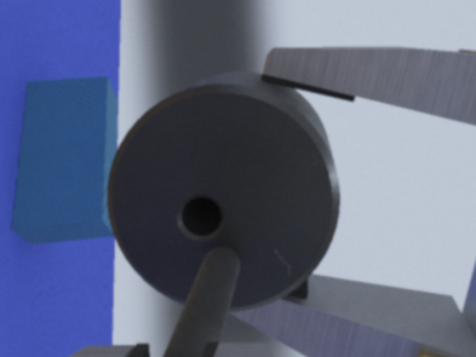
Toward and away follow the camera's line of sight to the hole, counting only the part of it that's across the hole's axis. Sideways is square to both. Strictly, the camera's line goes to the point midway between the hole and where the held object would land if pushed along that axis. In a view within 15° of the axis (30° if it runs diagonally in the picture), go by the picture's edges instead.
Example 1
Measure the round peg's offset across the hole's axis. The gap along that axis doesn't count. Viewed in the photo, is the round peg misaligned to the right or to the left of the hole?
Right
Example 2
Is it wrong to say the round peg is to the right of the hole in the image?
No
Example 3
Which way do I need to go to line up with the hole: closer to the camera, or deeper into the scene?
Closer to the camera.
